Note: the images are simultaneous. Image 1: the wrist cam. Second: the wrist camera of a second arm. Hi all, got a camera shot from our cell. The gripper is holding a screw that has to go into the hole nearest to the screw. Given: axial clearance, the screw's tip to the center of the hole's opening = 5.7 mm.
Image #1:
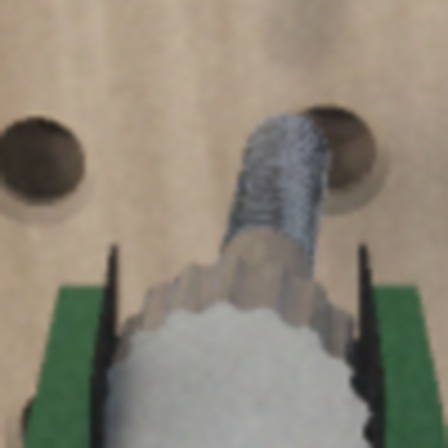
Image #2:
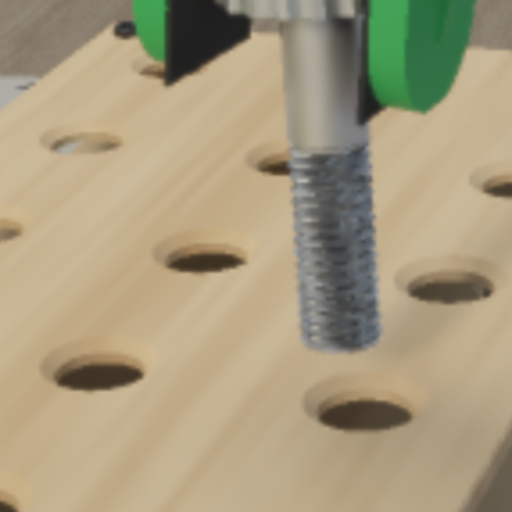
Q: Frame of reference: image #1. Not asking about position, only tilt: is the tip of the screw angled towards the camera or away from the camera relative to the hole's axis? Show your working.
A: If it were straight, the screw would be seen about 29° from end-on
It's seen about 27° from end-on
Its back end leans 29 - 27 = 2° towards the camera, so its tip points away from the camera
Answer: away
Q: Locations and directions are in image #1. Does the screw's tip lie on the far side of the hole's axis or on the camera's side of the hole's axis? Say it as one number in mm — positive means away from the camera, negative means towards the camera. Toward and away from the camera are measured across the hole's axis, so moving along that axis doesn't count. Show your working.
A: Image #1: tip at [287, 152], hole at [327, 157]
Image #2: tip at [340, 339], hole at [364, 400]
Let g be the gap along the axis, d the offset away from image #1's camera, and s the offset to the right in image #1
s ≈ -4.7 mm
In image #1 it looks -0.1 mm out along the axis: 0.49 g + 0.87 d + 0.02 s = -0.1
In image #2 it looks 7.4 mm out along the axis: 0.88 g - 0.42 d - 0.23 s = 7.4
Solving: g = 5.7 mm, d = -3.2 mm
Answer: -3.2
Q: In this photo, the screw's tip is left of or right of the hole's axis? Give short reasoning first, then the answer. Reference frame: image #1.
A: Tip at [287, 152], hole at [327, 157]
Gap along the axis ≈ 5.7 mm
Pushed straight in, it lands at [290, 127]
Its miss has a component of 39.7 px left
Scale that way ≈ 8.46 px/mm
Offset = 39.7 / 8.46 = 4.7 mm
Answer: left
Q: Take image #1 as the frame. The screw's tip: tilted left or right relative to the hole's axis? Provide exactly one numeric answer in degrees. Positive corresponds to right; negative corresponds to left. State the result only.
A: 2
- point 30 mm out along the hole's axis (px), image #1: [318, 311]
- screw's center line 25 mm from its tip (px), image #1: [264, 270]
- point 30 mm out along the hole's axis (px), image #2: [355, 168]
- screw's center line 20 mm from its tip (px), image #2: [331, 183]
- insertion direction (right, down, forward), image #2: [0.08, 0.92, 0.37]
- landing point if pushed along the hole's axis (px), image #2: [342, 381]
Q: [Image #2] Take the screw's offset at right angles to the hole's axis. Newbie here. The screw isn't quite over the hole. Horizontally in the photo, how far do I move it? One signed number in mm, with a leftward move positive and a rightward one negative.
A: -2.5 mm
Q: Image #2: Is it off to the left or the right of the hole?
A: left
